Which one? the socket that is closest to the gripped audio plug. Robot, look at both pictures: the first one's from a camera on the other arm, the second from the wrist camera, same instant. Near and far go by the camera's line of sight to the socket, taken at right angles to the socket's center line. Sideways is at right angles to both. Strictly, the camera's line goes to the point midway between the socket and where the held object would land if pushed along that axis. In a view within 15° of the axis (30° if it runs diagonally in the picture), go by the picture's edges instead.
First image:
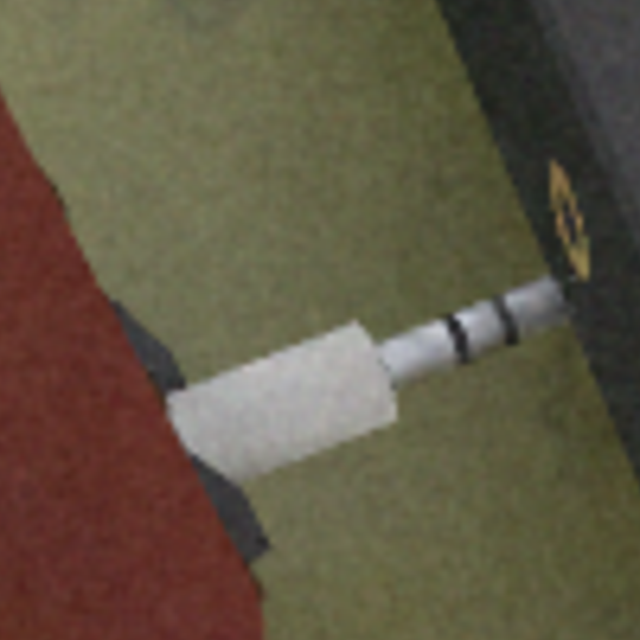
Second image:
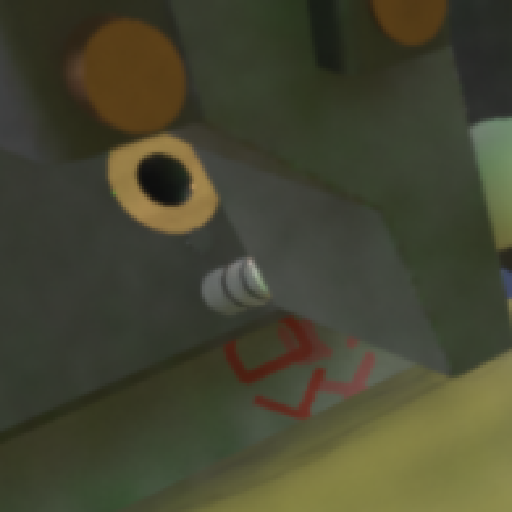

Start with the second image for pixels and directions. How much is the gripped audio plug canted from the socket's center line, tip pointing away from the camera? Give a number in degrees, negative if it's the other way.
-6.9

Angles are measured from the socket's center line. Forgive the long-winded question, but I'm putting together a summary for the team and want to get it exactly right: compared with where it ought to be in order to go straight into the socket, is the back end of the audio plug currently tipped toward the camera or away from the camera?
Away

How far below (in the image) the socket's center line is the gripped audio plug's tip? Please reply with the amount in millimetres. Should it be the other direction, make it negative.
+9.1
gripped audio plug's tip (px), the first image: (564, 297)
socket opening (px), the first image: (569, 220)
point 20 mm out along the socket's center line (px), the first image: (275, 301)
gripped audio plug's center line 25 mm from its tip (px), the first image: (220, 433)
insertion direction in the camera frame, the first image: [0.93, -0.26, 0.28]
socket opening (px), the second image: (164, 180)
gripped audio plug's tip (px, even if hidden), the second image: (221, 293)
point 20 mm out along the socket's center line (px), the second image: (242, 128)
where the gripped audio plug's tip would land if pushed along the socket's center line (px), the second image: (220, 294)
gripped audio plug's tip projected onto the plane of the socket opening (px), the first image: (568, 296)
